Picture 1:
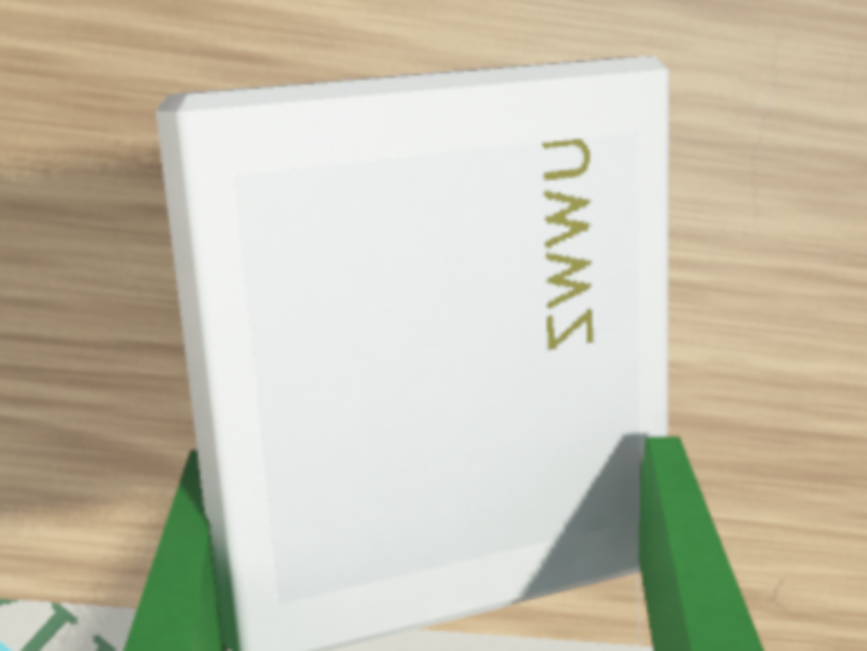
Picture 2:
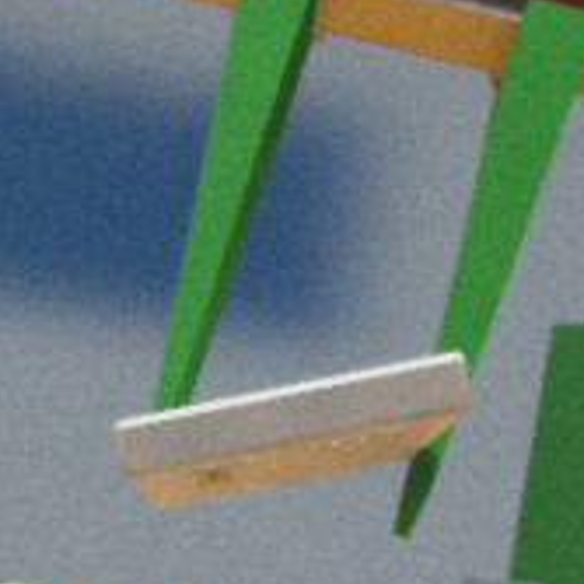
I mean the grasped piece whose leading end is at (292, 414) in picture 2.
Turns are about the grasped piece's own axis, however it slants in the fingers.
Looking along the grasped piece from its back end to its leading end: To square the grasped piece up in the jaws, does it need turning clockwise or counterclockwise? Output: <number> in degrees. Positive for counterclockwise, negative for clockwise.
+26

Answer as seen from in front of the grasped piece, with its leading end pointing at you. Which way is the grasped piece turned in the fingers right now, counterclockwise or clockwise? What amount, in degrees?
Counterclockwise, 26°
